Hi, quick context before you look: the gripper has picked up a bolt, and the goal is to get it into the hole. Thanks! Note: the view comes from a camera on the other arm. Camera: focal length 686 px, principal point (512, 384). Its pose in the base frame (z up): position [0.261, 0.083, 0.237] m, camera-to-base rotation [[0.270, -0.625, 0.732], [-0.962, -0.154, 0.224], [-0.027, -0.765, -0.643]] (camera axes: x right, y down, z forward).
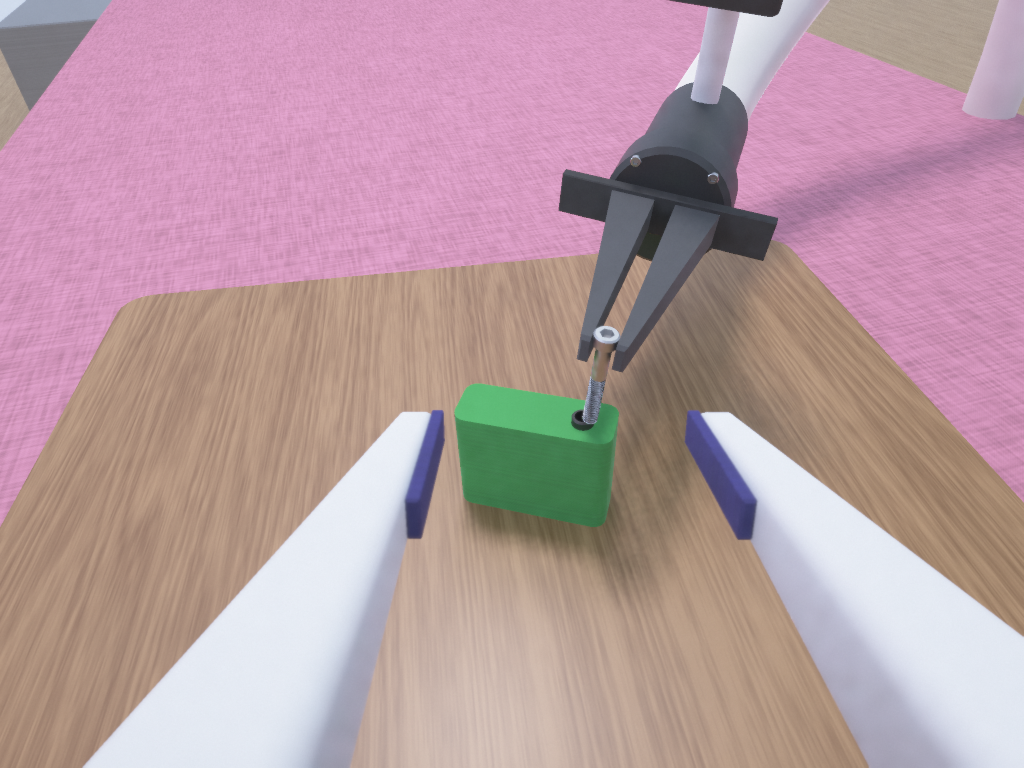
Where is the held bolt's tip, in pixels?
(589, 419)
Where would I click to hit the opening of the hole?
(582, 416)
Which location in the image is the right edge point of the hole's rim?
(591, 416)
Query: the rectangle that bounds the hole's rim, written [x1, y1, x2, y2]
[574, 410, 591, 422]
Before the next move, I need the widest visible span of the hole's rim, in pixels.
17 px
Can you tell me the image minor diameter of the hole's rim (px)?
11 px
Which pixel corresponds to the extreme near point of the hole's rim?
(582, 422)
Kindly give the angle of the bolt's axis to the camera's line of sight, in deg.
44 degrees
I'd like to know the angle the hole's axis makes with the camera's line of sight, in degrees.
47 degrees
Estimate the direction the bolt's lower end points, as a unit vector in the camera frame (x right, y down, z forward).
[-0.06, 0.72, 0.70]
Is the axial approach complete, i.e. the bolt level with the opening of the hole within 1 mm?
yes
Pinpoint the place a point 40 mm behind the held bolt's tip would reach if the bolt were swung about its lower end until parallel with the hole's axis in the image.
(595, 335)
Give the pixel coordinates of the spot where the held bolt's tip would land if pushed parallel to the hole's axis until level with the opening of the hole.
(589, 419)
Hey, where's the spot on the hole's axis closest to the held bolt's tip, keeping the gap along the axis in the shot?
(583, 415)
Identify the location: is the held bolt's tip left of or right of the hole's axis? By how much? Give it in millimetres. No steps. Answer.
right, 3 mm
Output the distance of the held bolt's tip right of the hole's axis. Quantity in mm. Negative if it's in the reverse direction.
3
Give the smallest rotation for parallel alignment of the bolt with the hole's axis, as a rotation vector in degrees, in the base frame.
[-6, 3, 0]
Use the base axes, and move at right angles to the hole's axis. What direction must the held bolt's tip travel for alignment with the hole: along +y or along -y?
+y
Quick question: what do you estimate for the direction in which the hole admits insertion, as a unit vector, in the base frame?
[0.00, 0.00, -1.00]
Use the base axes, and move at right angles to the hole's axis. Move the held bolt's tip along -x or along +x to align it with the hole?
+x
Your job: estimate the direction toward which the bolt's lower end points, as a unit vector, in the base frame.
[0.05, 0.10, -0.99]
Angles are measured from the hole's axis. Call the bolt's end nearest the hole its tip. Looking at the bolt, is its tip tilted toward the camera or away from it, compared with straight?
away
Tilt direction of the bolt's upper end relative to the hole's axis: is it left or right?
right
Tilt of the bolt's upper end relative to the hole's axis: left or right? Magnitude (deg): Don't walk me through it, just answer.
right, 5 degrees
